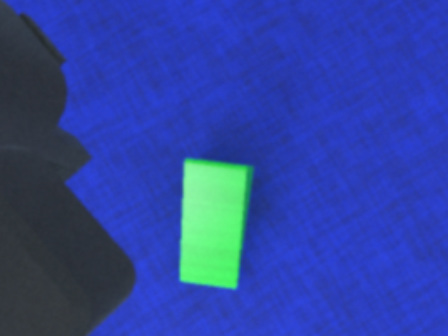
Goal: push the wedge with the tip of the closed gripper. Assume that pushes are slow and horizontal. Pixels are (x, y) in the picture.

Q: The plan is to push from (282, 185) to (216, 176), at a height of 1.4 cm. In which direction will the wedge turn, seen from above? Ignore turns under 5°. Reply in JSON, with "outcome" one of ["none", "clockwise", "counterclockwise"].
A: {"outcome": "counterclockwise"}
